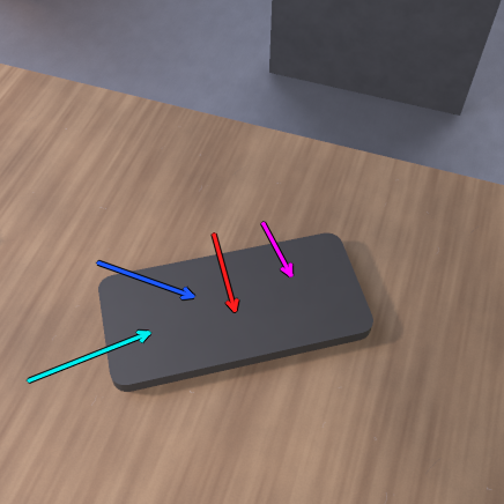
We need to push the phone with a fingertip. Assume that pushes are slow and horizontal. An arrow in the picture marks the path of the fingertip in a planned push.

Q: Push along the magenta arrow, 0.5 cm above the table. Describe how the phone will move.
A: It slides, and turns clockwise by about 20° (seen from above).

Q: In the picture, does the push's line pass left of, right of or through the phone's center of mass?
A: Right of it

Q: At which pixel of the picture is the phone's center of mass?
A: (233, 307)

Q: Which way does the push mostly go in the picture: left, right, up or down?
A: down
